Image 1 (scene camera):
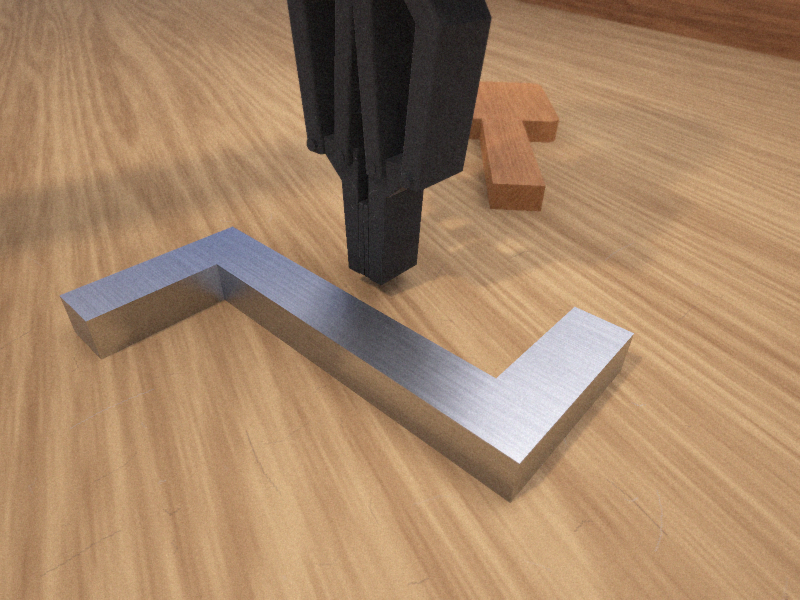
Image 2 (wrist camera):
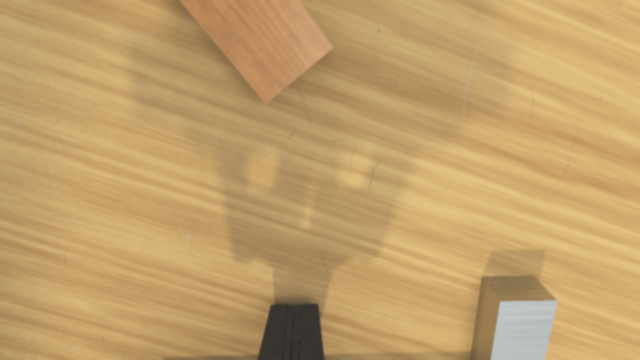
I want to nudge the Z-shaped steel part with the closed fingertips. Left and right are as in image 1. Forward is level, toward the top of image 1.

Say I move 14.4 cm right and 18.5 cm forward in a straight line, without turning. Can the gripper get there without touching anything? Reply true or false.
false
